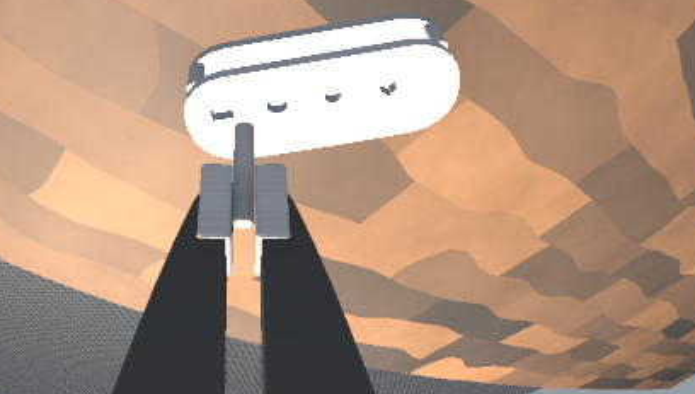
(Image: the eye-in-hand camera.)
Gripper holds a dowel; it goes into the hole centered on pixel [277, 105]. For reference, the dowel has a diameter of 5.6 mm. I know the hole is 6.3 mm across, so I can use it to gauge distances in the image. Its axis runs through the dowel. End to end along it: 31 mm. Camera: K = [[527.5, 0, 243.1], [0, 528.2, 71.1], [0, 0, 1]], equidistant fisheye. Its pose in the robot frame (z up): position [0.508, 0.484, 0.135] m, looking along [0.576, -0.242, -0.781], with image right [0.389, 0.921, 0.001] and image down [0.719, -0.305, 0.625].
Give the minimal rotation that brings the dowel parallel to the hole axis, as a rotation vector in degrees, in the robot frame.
[-3, -5, 0]
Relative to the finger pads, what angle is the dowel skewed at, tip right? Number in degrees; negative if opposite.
0
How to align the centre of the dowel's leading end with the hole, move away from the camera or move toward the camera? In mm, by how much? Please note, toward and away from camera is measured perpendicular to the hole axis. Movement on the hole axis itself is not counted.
3.6 mm away
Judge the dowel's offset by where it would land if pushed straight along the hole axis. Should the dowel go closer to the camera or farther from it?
Farther
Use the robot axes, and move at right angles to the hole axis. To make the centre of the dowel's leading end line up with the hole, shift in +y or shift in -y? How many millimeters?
8.0 mm +y
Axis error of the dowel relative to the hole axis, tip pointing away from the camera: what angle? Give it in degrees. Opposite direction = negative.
-5
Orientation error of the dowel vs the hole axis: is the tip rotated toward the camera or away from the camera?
Toward
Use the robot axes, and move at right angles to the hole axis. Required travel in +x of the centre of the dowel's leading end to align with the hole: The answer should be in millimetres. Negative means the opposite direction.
6.8
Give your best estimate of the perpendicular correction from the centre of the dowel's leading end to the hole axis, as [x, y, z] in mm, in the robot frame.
[6.8, 8.0, 0.0]
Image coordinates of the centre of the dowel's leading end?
[244, 126]
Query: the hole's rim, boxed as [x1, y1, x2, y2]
[266, 97, 287, 113]
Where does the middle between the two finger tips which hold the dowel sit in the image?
[243, 186]
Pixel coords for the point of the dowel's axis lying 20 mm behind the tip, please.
[243, 186]
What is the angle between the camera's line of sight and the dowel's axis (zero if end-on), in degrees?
50
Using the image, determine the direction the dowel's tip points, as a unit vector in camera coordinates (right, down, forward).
[0.01, -0.69, 0.72]
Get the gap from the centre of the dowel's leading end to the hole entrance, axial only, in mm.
12.3
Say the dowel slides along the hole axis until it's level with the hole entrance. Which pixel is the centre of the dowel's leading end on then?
[244, 97]
